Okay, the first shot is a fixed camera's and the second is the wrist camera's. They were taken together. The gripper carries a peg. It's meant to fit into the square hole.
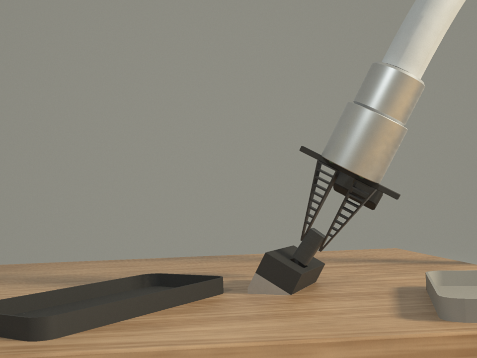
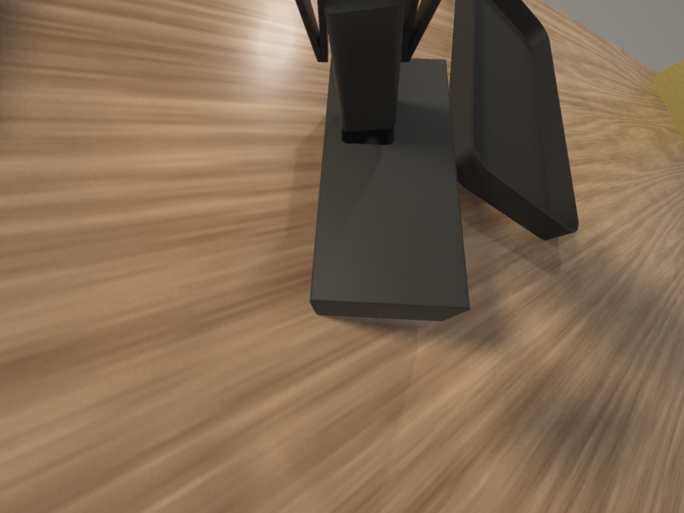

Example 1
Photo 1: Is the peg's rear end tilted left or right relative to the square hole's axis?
Right
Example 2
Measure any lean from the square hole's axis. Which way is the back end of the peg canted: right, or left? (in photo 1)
It's canted right.
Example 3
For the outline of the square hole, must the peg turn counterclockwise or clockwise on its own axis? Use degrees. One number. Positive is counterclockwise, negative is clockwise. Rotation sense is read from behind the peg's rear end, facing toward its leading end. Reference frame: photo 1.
-2.9
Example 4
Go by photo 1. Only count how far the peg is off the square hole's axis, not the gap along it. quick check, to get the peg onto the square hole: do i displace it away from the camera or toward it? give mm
away from the camera, 2 mm
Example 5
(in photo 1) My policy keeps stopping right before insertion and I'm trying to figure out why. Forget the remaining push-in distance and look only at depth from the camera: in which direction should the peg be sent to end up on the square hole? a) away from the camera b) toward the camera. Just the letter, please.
a
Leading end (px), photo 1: [300, 260]
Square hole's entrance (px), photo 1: [298, 262]
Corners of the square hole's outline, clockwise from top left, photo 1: [289, 259], [294, 257], [308, 266], [303, 268]
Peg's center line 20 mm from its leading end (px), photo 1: [310, 244]
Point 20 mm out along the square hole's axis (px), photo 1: [307, 246]
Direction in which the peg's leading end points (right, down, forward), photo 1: [-0.53, 0.84, 0.15]
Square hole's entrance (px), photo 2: [368, 123]
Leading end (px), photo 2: [368, 108]
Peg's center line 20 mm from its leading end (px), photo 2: [366, 52]
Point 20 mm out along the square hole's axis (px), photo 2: [373, 70]
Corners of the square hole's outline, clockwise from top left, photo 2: [343, 102], [393, 104], [394, 145], [340, 143]
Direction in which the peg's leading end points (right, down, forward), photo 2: [0.11, 0.30, 0.95]
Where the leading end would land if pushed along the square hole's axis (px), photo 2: [367, 118]
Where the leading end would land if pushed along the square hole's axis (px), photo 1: [298, 263]
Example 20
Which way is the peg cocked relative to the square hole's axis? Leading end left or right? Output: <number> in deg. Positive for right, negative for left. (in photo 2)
6.1
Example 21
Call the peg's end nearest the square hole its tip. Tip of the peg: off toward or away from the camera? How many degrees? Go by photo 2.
Away, 2.5°
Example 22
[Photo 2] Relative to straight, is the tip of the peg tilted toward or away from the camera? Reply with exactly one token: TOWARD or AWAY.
AWAY
